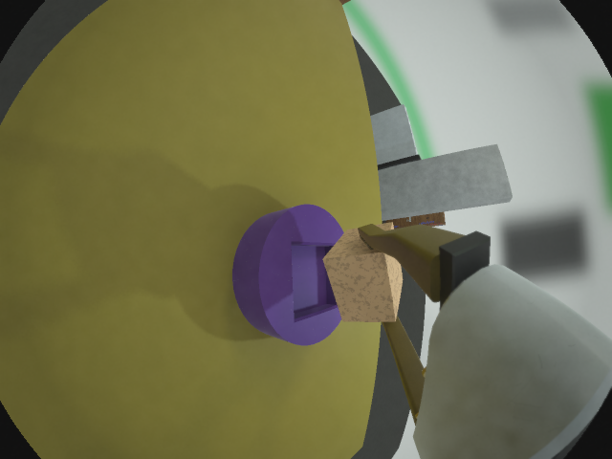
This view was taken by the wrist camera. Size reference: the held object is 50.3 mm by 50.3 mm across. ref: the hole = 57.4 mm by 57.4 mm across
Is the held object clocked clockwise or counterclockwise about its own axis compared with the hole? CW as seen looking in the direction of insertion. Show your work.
Across its leading end, its midline runs from [336, 242] to [352, 300]
Matched to the hole, that would run from [342, 239] to [347, 306]
So it's rolled about 26° counterclockwise
Answer: counterclockwise

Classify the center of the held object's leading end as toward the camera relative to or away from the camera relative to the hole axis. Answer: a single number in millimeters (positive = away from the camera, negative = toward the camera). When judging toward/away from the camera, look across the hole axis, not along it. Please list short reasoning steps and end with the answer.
Leading end at [345, 273], hole at [318, 278]
Gap along the axis ≈ 29.3 mm
Pushed straight in, it lands at [314, 272]
Its miss has a component of 4.1 px toward the camera
Scale that way ≈ 0.76 px/mm
Offset = 4.1 / 0.76 = 5.4 mm
Answer: -5.4

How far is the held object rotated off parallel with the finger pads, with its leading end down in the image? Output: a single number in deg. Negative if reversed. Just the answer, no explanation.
2

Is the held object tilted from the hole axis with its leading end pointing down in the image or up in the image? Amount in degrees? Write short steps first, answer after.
Leading end at [345, 273]
30 mm back along its center line: [384, 269]
If it were straight, that would be at [383, 272]
The difference has a component of 3.1 px up in the image
At about 1.47 px/mm, that's 3.1 / 1.47 = 2.1 mm
Its tail end leans asin(2.1 / 30) = 4° that way, so its leading end points down in the image
Answer: down, 4°

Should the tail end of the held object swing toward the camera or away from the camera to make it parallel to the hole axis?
toward

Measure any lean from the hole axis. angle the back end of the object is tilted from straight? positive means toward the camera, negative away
-9°

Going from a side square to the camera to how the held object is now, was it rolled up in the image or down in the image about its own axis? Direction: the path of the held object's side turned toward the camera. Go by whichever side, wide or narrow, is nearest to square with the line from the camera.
down

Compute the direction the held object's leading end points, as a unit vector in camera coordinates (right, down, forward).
[-0.83, 0.15, 0.54]

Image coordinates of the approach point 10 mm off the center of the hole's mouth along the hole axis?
[328, 279]

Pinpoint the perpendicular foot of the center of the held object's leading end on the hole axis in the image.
[348, 279]
